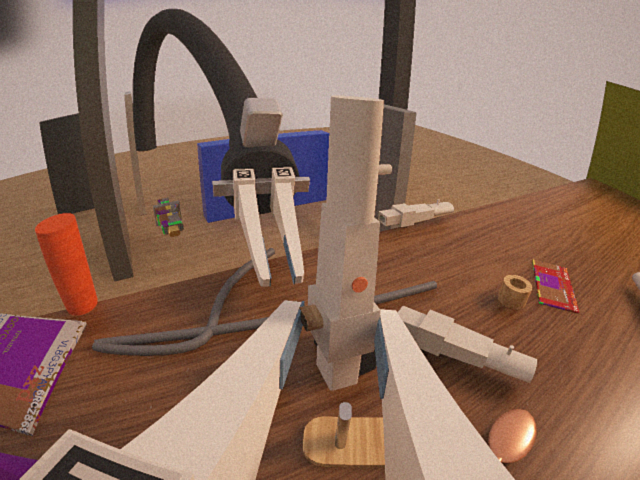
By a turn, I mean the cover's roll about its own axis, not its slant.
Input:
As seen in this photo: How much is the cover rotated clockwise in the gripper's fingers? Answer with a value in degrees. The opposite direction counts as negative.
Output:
-27
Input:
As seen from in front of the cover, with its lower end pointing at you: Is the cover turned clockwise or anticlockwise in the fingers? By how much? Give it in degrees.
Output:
Clockwise, 27 degrees
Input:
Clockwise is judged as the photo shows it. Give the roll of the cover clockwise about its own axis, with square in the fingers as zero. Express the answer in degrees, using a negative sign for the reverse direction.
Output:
-27
